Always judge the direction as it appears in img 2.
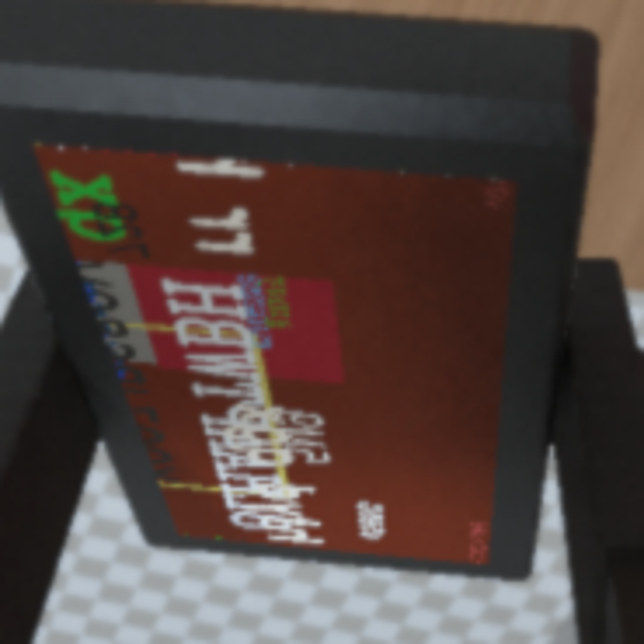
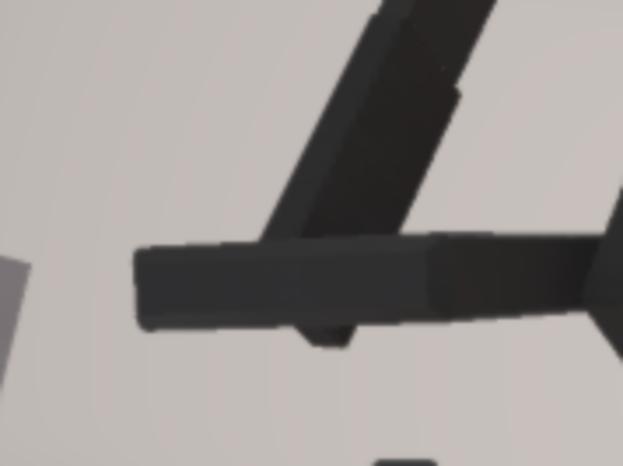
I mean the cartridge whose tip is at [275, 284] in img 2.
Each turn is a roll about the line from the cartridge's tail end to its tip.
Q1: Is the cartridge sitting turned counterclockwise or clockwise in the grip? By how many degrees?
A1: 6 degrees counterclockwise
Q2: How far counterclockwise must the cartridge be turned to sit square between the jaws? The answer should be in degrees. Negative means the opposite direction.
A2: -6
